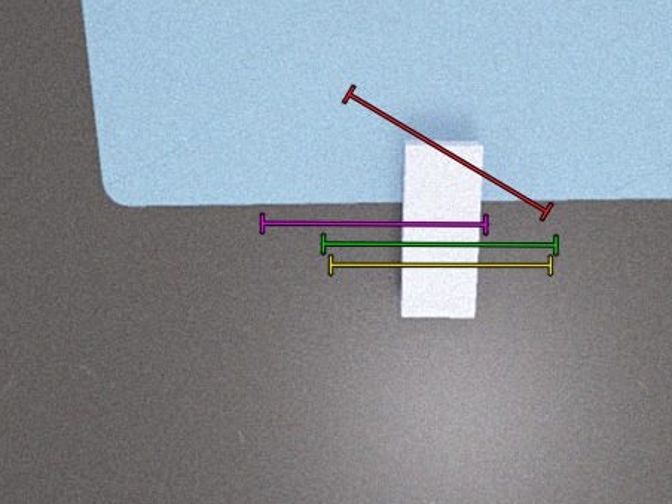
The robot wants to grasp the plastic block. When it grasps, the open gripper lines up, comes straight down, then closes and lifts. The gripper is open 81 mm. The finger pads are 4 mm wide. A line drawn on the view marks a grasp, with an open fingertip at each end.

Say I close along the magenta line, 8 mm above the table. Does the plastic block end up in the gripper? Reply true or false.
true
